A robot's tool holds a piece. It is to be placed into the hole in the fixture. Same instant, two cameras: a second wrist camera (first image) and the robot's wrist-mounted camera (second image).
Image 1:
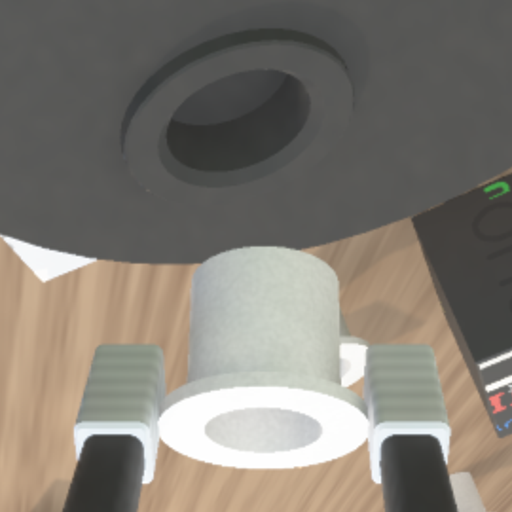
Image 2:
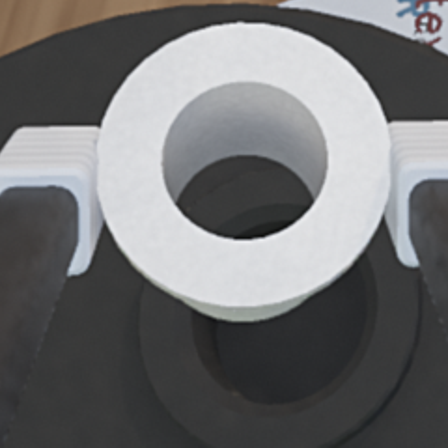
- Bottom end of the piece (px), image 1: (264,285)
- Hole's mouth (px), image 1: (242,131)
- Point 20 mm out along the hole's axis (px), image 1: (285,246)
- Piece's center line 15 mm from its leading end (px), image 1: (264,387)
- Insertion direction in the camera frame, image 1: [-0.30, -0.85, 0.43]
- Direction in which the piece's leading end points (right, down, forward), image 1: [0.00, -0.90, 0.44]
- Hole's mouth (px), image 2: (274,307)
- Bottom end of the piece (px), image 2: (245,224)
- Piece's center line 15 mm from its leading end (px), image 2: (245,179)
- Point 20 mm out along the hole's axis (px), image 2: (218,267)
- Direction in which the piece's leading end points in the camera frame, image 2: [-0.09, 0.44, 0.89]
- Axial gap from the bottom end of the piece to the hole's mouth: 23.0 mm
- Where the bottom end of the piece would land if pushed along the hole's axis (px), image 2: (306,275)
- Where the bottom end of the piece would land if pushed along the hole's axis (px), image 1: (217,153)

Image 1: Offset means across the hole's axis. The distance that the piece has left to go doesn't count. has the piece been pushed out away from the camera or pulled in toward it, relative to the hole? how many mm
pushed out away from the camera, 2.6 mm

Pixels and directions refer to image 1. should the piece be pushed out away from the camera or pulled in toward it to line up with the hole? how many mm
pulled in toward the camera, 2.6 mm

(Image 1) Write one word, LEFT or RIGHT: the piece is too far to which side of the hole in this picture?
LEFT

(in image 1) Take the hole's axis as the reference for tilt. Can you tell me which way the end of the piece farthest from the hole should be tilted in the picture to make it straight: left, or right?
Right
